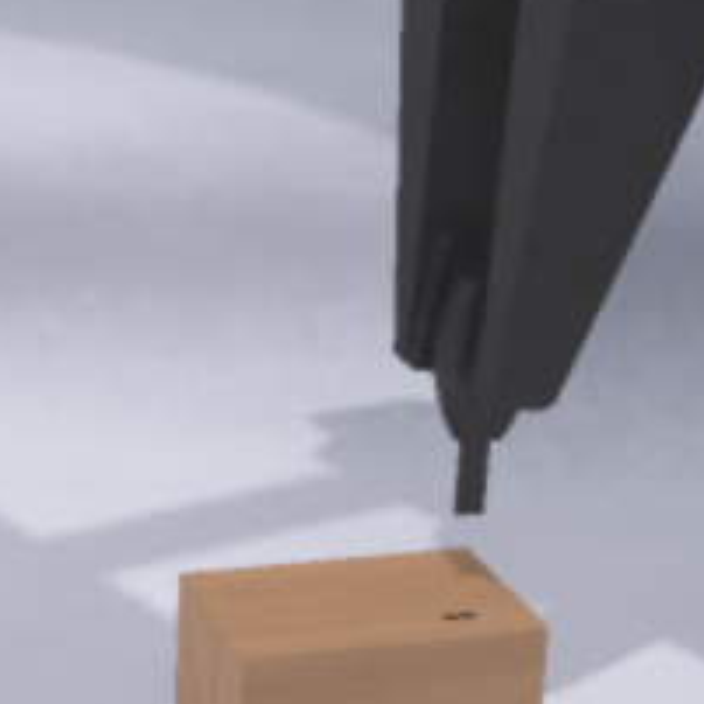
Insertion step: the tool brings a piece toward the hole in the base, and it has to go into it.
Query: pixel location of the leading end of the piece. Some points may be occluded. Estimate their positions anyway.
[468, 514]
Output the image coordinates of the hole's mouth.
[459, 616]
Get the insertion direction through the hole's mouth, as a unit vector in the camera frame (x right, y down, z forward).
[-0.08, 0.96, 0.28]
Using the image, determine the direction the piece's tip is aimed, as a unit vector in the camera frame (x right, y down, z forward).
[-0.11, 0.94, 0.33]
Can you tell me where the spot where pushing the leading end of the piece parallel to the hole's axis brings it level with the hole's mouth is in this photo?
[463, 590]
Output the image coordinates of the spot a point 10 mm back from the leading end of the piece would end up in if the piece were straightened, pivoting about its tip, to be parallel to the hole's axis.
[473, 438]
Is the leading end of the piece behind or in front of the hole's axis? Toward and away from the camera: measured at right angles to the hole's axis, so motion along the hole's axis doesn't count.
behind
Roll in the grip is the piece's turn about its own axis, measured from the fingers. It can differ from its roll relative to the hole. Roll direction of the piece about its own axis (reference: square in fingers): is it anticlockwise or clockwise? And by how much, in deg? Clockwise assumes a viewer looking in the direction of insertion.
Can't tell exactly from this view: probably between 31.0 deg clockwise and 19.0 deg anticlockwise. I'd look again from closer, or from another side.
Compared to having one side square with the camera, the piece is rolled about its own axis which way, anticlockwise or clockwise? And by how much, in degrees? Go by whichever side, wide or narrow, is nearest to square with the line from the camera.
Unclear from this view: somewhere between 8.0 deg clockwise and 42.0 deg anticlockwise. I'd look again from closer, or from another side.
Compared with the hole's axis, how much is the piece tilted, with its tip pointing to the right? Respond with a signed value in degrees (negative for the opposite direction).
-1.5
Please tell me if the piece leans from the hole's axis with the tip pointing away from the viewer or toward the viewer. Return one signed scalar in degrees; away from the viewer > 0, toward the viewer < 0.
3.1
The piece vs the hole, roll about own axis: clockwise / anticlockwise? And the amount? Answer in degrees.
Can't tell exactly from this view: somewhere between 29.0 deg clockwise and 22.0 deg anticlockwise. A closer look or another angle would help.
